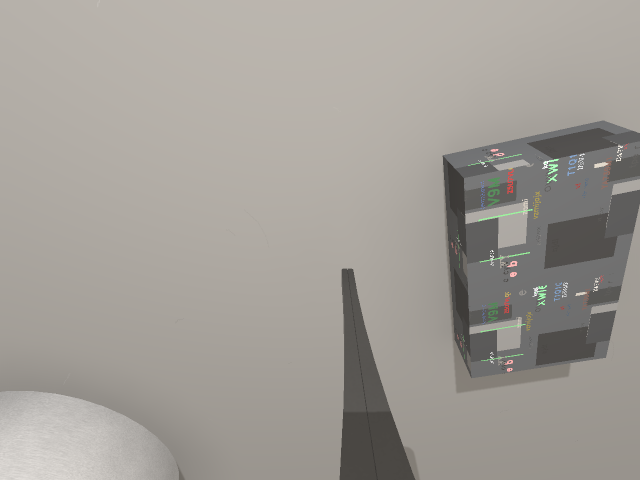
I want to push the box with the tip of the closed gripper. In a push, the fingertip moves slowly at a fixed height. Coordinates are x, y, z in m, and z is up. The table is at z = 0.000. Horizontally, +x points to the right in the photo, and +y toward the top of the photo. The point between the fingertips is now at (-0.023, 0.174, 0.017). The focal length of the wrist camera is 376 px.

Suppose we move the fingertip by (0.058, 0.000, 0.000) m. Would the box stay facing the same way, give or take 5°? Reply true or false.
true
